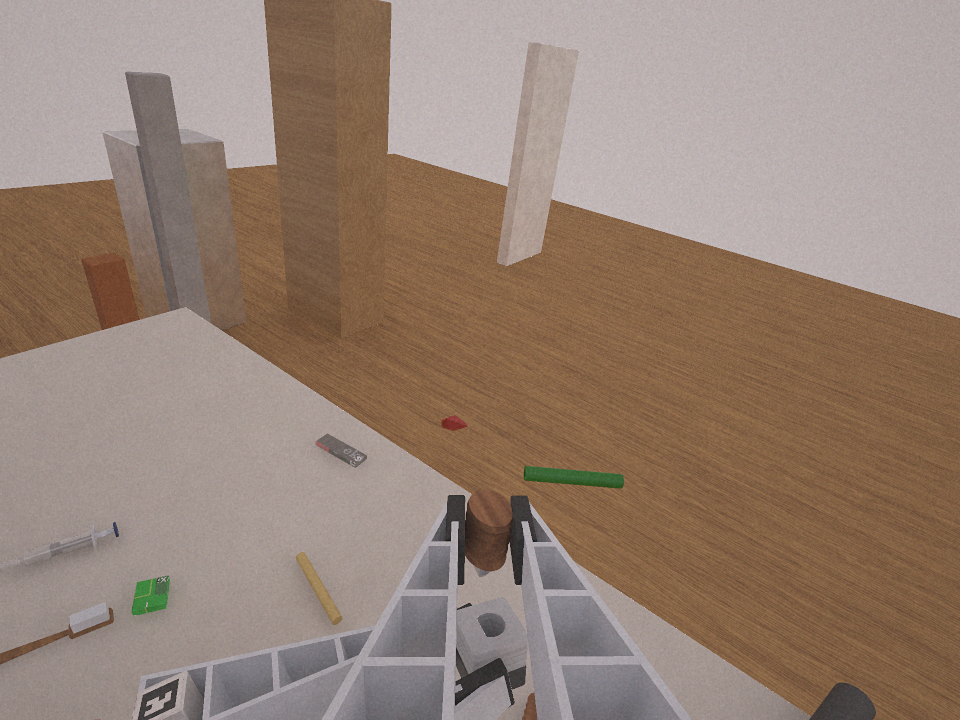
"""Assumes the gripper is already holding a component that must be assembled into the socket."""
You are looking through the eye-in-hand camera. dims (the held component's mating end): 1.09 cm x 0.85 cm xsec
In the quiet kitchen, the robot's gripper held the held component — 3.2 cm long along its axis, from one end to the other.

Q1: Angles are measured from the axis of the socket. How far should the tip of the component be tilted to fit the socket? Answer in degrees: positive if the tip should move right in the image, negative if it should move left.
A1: +6°
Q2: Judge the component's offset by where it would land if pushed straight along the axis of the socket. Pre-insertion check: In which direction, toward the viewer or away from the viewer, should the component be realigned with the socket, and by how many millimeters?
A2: Toward the viewer, 7.4 mm
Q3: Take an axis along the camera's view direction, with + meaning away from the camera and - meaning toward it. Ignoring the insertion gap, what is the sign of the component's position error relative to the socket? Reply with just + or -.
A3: +
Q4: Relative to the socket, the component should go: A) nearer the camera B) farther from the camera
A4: A
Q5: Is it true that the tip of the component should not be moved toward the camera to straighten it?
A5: No
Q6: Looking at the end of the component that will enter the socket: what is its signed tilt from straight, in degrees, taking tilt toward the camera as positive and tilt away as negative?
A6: -11°
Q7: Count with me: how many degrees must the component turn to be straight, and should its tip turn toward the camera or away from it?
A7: 11 degrees, toward the camera.
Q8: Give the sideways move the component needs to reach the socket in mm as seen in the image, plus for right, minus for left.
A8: +4.3 mm
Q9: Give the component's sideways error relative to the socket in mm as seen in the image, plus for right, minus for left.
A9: -4.3 mm
